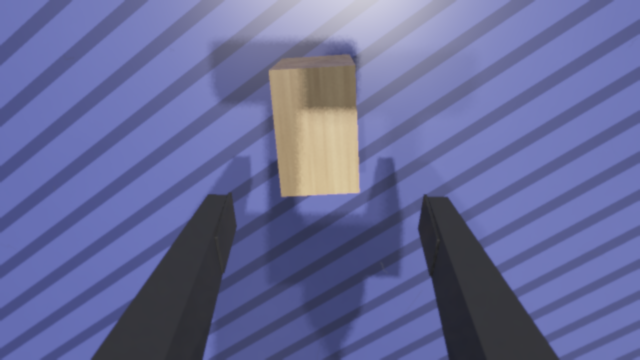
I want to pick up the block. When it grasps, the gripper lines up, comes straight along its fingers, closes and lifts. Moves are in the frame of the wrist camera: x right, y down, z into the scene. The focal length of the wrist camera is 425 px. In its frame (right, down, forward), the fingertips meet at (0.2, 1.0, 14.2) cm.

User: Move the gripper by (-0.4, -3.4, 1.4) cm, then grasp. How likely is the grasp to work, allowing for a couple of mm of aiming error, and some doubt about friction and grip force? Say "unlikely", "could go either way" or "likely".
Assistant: could go either way

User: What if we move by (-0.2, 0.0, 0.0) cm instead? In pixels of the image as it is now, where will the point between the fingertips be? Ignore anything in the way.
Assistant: (319, 210)

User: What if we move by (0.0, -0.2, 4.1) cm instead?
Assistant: (325, 198)

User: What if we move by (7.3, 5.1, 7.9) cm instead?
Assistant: (465, 298)

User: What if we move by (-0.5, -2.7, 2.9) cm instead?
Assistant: (313, 138)

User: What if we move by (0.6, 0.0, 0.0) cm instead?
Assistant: (343, 210)

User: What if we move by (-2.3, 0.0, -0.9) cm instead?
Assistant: (252, 212)

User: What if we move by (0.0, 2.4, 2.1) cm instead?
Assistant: (326, 270)
